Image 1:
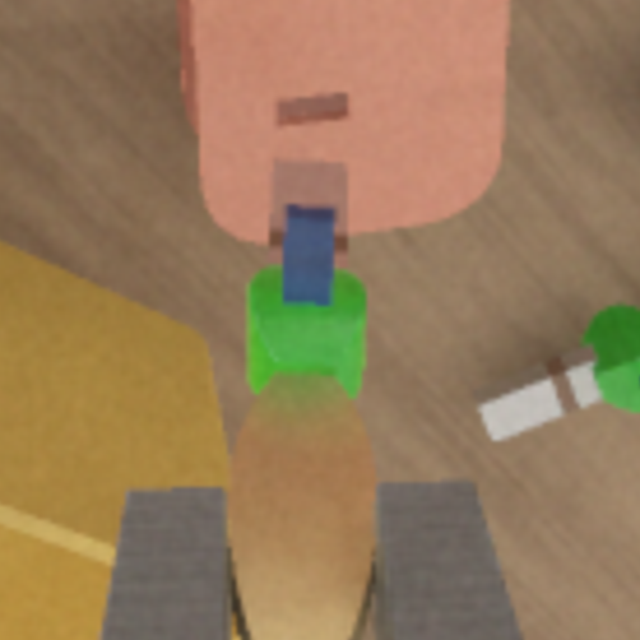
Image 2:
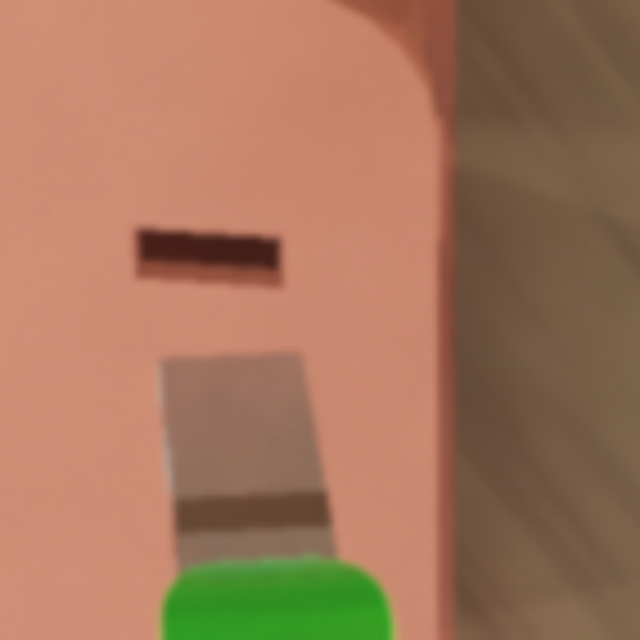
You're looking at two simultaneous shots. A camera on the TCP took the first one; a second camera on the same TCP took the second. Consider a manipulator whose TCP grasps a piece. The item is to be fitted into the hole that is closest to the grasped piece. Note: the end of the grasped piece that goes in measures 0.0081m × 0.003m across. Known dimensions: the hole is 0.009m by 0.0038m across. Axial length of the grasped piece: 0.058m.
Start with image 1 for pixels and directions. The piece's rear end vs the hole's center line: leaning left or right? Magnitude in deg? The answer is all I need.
13° left
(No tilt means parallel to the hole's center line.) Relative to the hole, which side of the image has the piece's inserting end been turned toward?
Right
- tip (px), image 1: (309, 170)
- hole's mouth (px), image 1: (313, 109)
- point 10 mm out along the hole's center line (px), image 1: (332, 164)
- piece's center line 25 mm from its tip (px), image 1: (305, 345)
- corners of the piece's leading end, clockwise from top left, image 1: (275, 158), (344, 162), (343, 182), (274, 178)
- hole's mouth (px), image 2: (207, 257)
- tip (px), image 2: (229, 374)
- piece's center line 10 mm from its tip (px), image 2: (247, 498)
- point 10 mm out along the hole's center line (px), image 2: (183, 369)
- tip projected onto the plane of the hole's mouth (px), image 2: (252, 258)
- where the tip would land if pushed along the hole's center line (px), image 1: (291, 113)
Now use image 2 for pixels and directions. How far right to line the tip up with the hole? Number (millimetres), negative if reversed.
-3
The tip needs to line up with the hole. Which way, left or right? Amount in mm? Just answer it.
3 mm left
